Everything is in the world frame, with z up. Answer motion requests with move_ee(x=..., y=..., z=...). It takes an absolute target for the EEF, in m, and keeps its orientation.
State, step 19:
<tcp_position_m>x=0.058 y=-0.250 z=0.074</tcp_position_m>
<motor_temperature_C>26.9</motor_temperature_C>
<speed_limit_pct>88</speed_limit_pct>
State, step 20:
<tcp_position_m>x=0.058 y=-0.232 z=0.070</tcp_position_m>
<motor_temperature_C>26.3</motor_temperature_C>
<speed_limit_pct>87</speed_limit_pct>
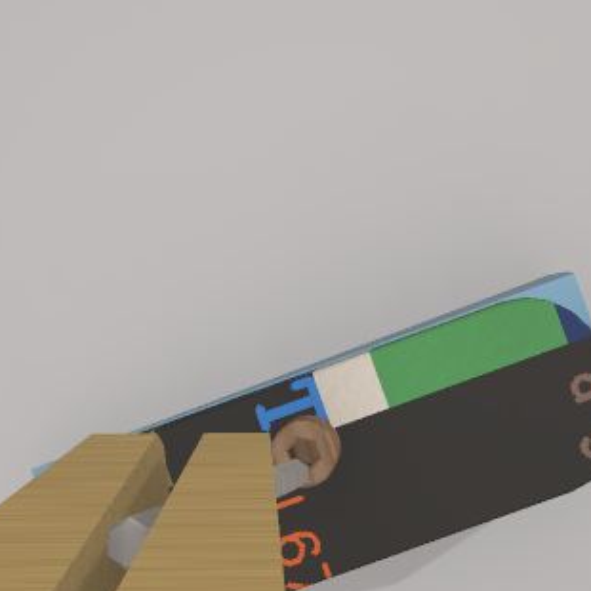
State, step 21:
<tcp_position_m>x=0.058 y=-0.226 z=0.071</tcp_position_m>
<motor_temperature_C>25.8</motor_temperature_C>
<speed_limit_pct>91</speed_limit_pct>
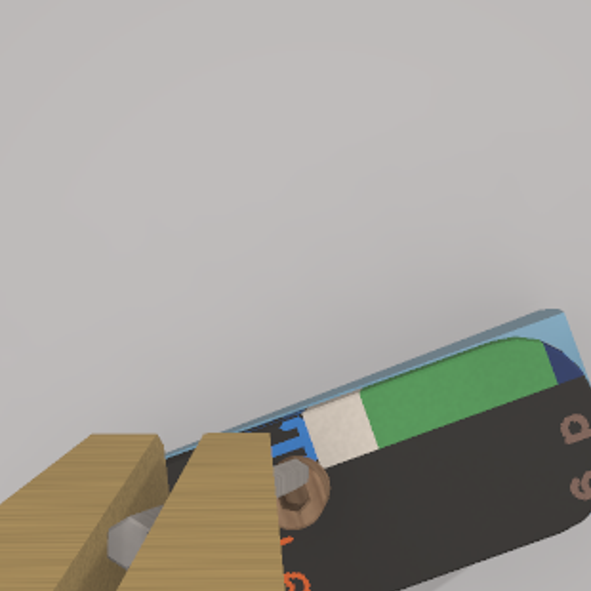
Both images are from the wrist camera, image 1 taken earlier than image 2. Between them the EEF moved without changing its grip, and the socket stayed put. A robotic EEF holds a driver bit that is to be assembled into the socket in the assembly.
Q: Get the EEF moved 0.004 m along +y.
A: move_ee(x=0.058, y=-0.222, z=0.071)
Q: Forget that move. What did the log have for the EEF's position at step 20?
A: x=0.058 y=-0.232 z=0.070
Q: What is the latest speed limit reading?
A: 91%
